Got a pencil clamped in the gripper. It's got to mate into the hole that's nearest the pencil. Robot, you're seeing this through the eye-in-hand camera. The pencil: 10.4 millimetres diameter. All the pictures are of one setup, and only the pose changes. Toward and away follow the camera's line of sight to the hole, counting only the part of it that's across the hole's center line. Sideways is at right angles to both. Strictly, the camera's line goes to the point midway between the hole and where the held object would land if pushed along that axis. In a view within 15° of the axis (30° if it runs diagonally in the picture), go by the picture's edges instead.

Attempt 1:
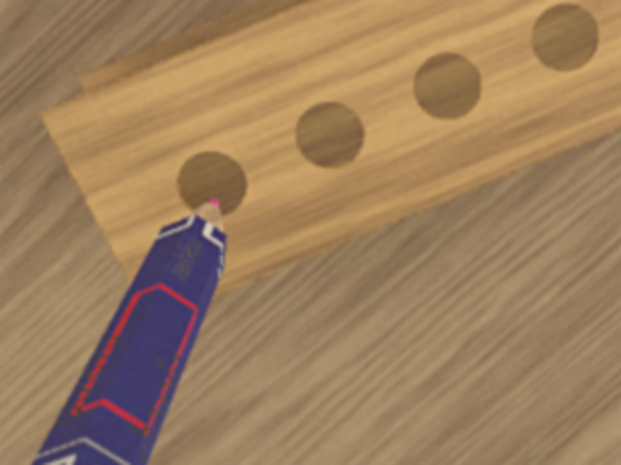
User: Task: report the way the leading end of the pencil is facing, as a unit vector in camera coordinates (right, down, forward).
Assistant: [-0.05, -0.36, 0.93]

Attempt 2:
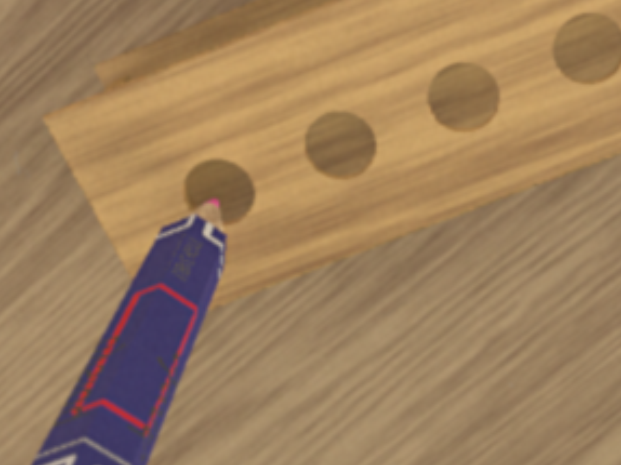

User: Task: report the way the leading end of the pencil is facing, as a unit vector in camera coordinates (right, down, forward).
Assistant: [-0.05, -0.36, 0.93]

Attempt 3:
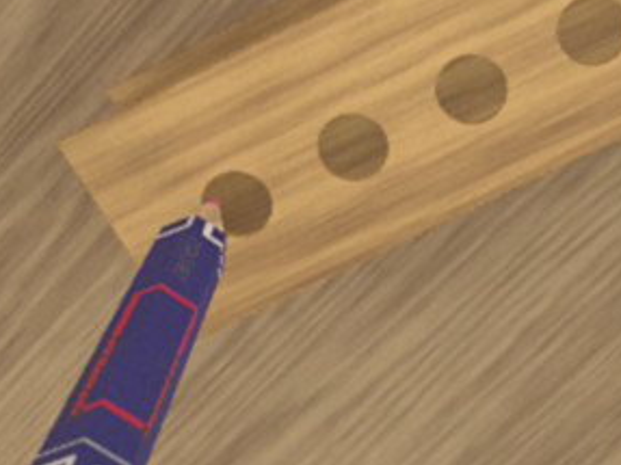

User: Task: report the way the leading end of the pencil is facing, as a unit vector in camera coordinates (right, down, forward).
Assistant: [-0.05, -0.36, 0.93]

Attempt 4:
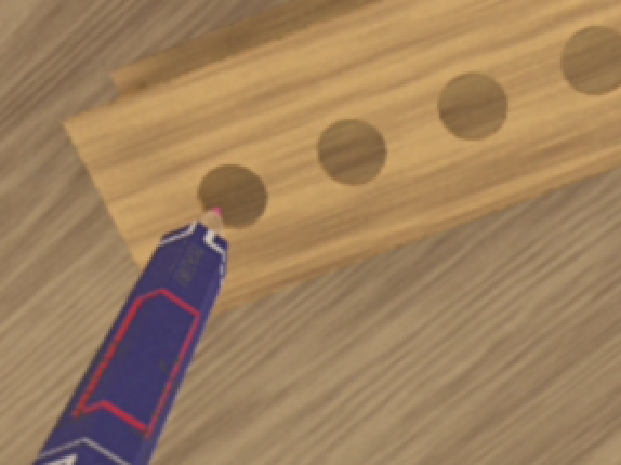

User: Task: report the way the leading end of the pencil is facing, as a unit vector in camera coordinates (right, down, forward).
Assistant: [-0.05, -0.34, 0.94]

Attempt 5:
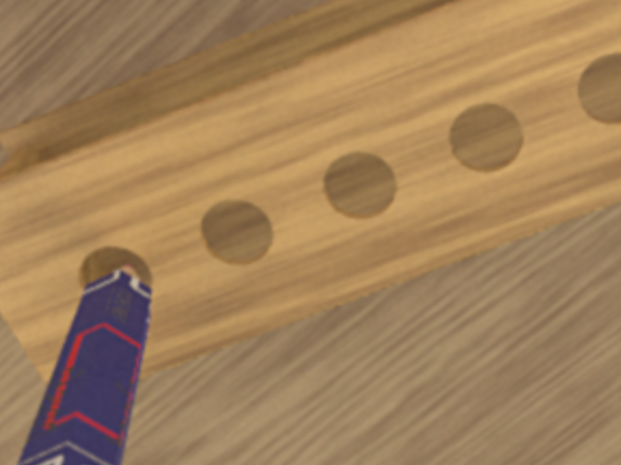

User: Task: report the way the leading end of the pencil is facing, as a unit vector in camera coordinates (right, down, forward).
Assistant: [-0.21, -0.23, 0.95]

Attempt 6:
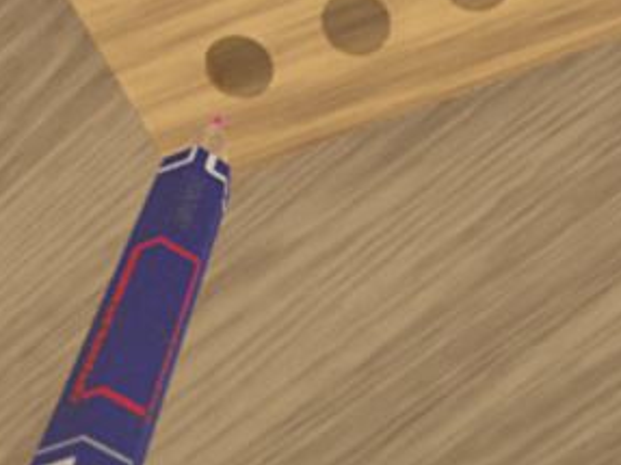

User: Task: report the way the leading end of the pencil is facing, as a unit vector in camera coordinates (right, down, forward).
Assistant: [-0.03, -0.51, 0.86]

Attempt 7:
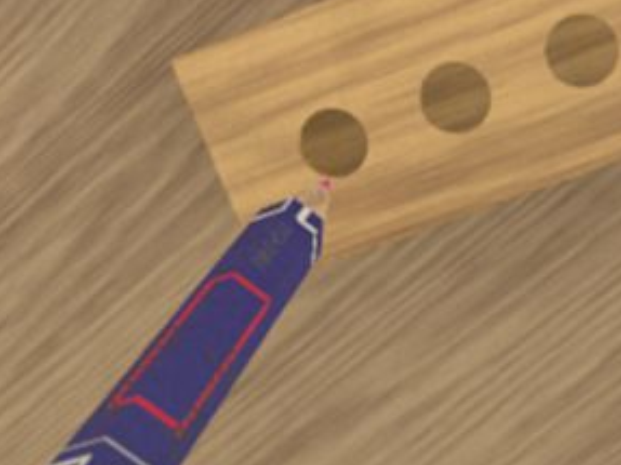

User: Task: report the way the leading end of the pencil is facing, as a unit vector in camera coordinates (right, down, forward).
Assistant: [0.15, -0.39, 0.91]
